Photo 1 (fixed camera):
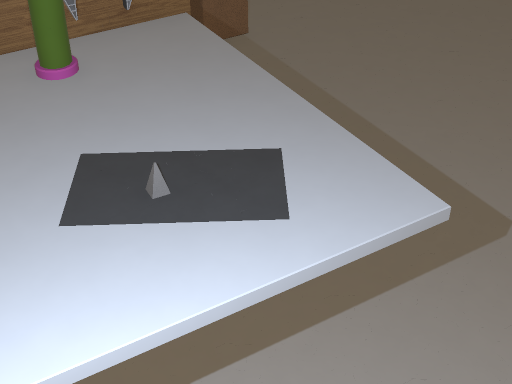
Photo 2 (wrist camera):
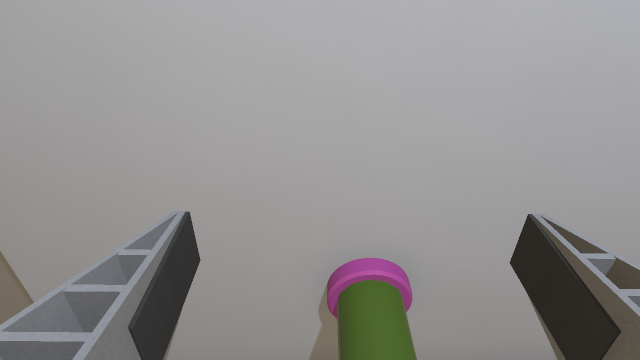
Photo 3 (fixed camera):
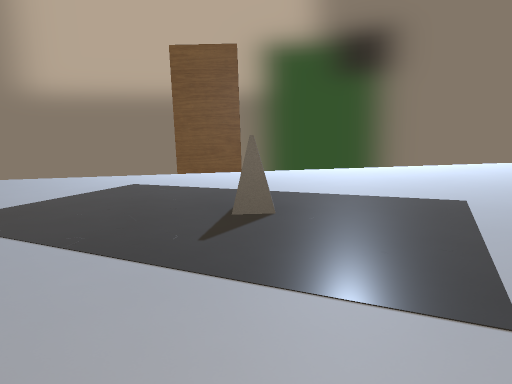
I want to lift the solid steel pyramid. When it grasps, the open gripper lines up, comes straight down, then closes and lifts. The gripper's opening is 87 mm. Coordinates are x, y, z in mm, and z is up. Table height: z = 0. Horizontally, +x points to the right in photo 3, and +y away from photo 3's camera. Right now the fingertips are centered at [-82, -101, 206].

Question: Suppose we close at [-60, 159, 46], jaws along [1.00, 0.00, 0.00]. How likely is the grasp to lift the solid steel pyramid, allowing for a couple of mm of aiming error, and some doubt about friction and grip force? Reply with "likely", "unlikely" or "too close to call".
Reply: likely
